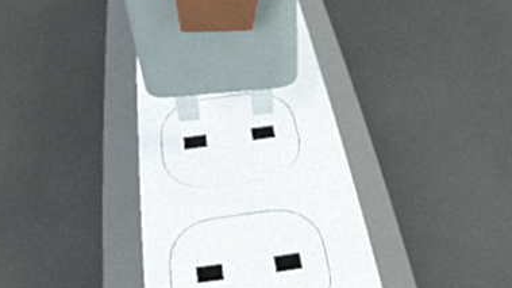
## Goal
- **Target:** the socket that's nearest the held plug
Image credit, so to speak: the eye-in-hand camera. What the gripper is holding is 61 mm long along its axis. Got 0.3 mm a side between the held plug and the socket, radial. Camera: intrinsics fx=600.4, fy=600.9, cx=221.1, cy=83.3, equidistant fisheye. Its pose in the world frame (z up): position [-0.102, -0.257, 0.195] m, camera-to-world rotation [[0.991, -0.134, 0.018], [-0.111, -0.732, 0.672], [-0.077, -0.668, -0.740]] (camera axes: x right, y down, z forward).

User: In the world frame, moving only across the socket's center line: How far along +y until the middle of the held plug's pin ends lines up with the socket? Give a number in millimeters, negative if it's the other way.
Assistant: 2.2
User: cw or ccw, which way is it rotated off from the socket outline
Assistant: cw
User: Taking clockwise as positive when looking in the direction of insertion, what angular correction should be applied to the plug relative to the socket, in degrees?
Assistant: -4°
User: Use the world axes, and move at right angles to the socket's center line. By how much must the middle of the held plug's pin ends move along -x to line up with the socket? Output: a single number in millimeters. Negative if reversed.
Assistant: -0.2
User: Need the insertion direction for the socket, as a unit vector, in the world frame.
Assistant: [0.00, 0.00, -1.00]
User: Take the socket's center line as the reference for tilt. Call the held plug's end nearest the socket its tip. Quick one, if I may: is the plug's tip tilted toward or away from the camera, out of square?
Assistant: Toward
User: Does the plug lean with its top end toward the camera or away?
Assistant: away
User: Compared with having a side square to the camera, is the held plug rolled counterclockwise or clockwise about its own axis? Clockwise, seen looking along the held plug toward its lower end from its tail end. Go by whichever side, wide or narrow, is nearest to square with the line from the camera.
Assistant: clockwise
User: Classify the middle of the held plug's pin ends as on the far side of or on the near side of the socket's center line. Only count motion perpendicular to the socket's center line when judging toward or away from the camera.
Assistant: near side
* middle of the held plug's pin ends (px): [226, 114]
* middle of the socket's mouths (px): [229, 137]
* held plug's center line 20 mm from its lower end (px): [220, 64]
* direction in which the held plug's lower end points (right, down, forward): [0.09, 0.73, 0.68]
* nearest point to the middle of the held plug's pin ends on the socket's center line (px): [225, 108]
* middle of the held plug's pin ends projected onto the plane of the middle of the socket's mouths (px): [229, 142]
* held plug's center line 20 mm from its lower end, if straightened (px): [221, 68]
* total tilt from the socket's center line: 5°
